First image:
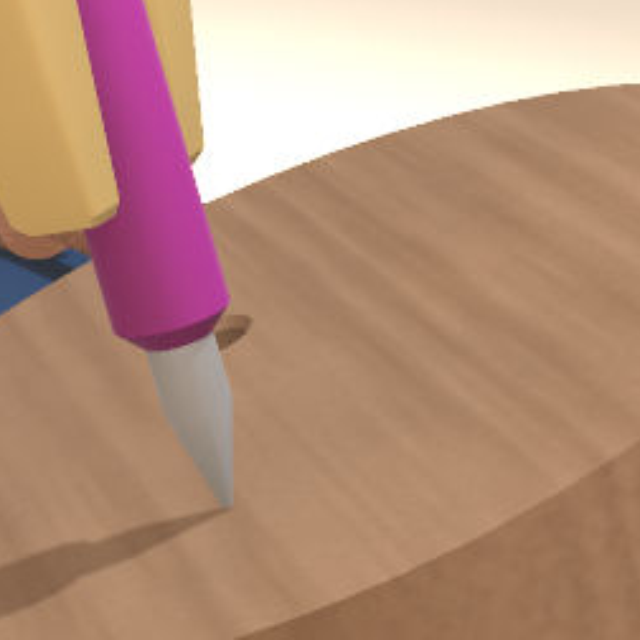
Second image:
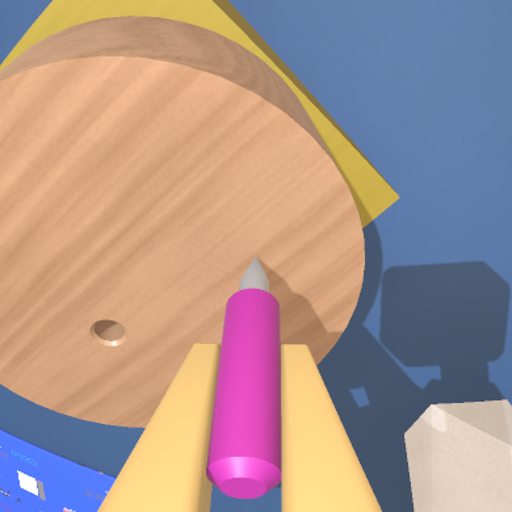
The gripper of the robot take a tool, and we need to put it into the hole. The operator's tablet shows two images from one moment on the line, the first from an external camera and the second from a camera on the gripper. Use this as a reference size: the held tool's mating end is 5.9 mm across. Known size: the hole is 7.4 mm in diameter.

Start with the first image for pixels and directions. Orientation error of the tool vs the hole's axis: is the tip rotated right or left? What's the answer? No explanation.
left
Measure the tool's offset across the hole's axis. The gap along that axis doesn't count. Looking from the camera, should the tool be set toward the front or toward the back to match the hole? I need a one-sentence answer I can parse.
It should be set toward the back.
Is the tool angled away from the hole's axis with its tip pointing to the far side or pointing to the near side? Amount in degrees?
5° to the near side
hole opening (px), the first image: (208, 338)
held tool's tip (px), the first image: (227, 505)
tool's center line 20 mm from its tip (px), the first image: (160, 277)
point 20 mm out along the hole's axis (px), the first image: (124, 155)
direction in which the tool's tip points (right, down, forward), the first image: [0.28, 0.95, 0.09]
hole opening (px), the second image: (108, 333)
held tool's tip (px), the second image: (255, 258)
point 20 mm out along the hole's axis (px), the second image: (100, 400)
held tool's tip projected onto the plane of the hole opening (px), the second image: (255, 258)
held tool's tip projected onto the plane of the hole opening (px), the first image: (228, 508)
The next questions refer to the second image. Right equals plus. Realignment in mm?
-33 mm
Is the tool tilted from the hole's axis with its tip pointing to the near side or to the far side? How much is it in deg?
3° to the far side
